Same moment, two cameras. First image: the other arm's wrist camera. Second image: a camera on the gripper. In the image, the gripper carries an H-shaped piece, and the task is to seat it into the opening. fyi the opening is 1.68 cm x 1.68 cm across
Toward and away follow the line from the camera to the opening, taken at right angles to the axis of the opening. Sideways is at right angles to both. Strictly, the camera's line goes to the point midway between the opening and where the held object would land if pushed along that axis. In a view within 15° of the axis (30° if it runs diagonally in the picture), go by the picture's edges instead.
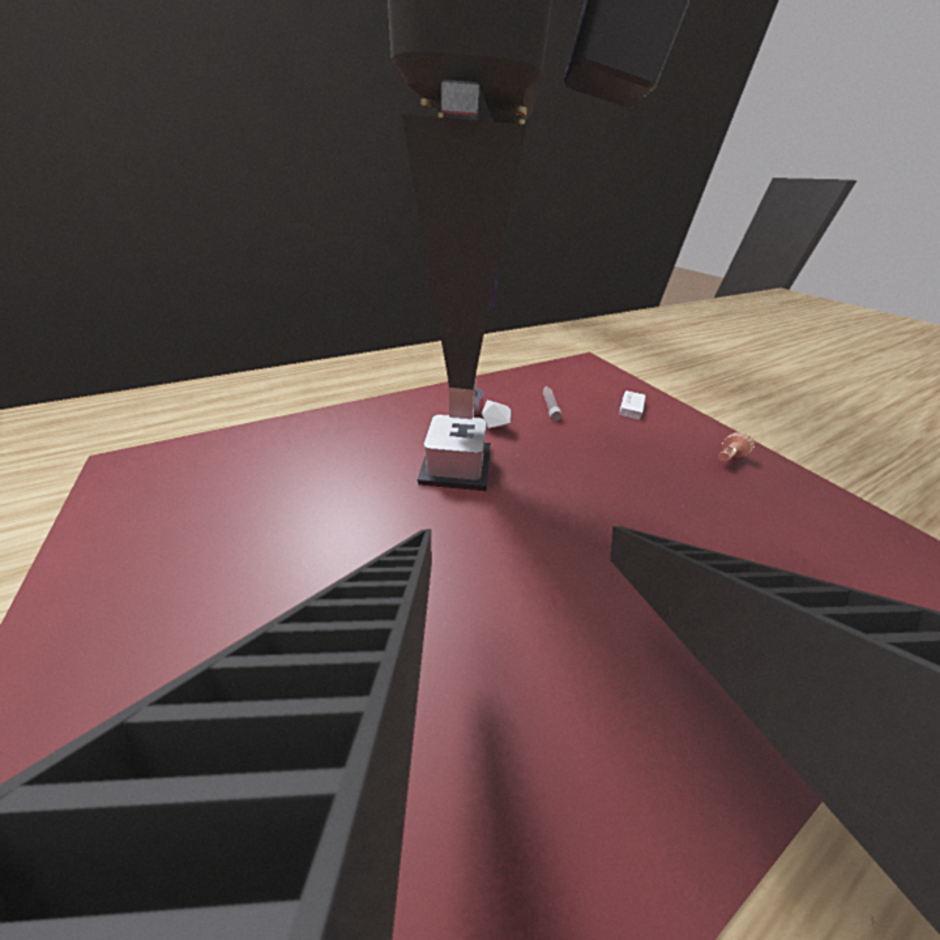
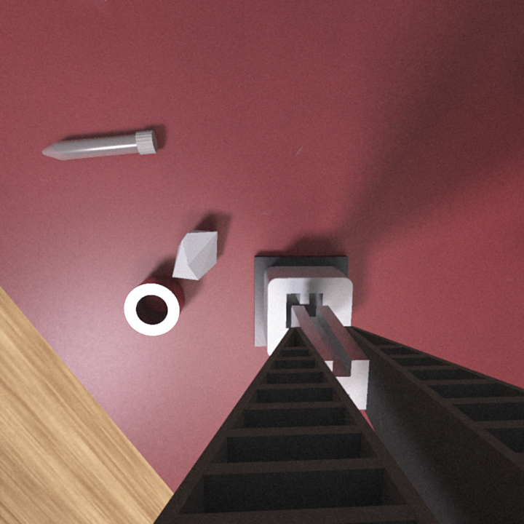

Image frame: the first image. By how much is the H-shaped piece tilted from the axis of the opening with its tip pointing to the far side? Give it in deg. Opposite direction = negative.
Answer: 0

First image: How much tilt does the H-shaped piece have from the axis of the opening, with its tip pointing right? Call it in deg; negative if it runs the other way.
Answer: 0

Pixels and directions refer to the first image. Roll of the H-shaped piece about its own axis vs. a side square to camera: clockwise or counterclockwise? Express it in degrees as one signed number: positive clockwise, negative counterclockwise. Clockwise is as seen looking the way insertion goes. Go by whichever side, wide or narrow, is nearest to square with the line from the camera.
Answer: 6

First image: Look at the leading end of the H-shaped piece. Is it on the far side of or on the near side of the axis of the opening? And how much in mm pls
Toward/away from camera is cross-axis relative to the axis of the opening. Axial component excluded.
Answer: 0 mm

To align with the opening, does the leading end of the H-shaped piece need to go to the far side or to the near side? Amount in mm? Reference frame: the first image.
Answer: 0 mm

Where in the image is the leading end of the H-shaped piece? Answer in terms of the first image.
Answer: (462, 412)

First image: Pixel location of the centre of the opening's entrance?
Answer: (462, 430)

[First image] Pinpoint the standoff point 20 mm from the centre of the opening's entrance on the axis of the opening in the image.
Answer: (463, 405)

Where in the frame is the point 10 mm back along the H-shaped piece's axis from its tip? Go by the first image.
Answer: (462, 399)

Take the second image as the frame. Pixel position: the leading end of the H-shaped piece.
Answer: (309, 323)

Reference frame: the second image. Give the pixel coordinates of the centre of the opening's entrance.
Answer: (304, 311)

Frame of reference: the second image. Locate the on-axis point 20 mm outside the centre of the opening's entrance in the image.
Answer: (312, 326)

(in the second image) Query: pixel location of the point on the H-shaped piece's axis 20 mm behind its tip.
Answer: (319, 342)

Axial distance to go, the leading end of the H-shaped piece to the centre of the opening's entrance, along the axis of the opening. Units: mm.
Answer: 14 mm

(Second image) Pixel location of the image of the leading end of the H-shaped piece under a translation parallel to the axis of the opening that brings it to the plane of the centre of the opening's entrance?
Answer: (303, 312)

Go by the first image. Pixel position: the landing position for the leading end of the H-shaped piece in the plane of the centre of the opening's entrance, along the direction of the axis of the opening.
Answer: (461, 430)

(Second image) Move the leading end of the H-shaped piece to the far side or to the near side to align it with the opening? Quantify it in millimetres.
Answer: 0 mm
